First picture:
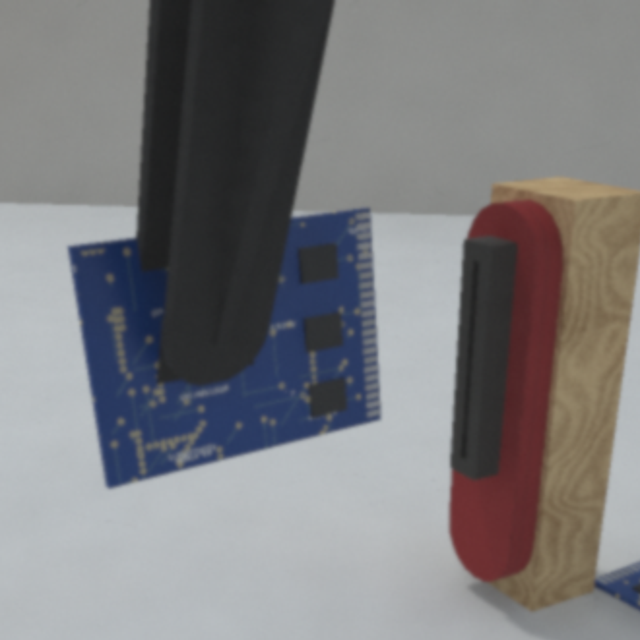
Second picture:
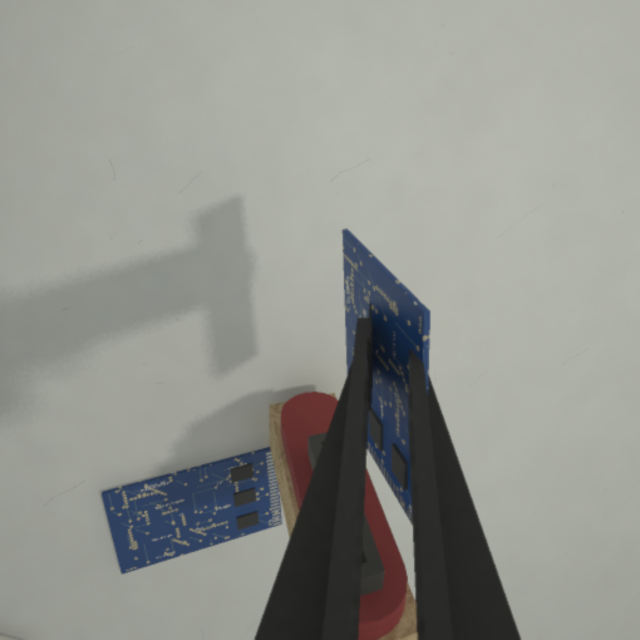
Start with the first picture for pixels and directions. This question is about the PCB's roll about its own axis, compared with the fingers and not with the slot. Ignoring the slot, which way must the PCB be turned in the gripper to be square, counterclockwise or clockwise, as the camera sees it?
It must be turned clockwise in the gripper.
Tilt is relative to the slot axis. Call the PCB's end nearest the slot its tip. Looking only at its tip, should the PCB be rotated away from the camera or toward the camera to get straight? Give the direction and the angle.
Toward the camera, 4°
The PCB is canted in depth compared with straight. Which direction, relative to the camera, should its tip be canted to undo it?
Toward the camera
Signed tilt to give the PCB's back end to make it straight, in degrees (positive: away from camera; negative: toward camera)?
+4°
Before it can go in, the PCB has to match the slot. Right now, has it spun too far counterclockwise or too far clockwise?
counterclockwise
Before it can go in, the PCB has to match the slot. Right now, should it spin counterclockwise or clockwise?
clockwise
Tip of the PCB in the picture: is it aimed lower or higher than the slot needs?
higher
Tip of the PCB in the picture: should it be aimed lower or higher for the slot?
lower
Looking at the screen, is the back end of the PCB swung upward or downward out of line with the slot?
downward
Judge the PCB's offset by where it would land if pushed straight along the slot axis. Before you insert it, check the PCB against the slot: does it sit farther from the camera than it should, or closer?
Farther
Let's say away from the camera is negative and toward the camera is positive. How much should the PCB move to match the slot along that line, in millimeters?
+3.4 mm
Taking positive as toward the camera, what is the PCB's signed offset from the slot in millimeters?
-3.4 mm
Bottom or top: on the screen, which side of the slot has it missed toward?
top
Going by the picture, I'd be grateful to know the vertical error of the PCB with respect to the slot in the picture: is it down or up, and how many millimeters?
Up, 13.7 mm
